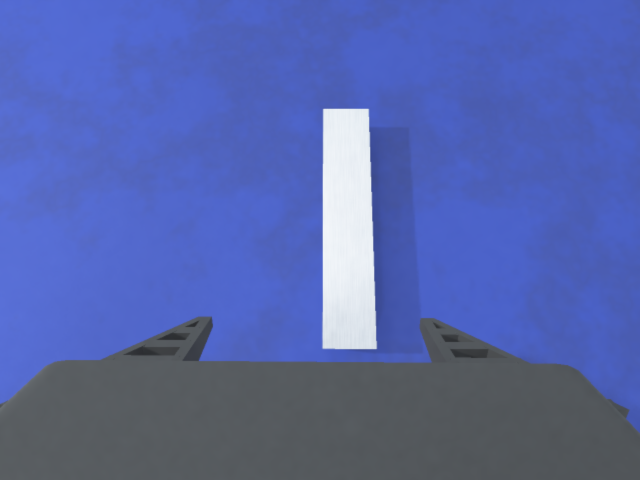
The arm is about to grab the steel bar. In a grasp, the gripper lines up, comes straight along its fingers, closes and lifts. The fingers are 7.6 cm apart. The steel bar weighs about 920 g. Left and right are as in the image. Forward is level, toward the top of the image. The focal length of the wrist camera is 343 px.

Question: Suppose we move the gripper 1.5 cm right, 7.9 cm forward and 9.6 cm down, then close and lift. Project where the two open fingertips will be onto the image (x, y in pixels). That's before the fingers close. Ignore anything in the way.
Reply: (285, 206) and (394, 206)

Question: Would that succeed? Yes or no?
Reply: Yes

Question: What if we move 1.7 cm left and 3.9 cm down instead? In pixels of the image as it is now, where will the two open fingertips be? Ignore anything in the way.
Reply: (201, 322) and (360, 323)

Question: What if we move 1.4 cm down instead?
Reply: (223, 321) and (410, 323)

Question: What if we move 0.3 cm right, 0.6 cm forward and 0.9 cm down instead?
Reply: (227, 306) and (419, 307)

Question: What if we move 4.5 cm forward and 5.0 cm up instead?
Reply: (164, 139) and (462, 140)

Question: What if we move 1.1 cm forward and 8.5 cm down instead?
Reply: (256, 305) and (380, 306)

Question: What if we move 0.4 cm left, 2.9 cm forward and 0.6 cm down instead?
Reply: (212, 247) and (400, 248)

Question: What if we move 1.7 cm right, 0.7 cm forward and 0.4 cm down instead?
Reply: (260, 303) and (460, 304)

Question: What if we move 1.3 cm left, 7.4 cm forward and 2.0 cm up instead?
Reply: (176, 110) and (385, 110)
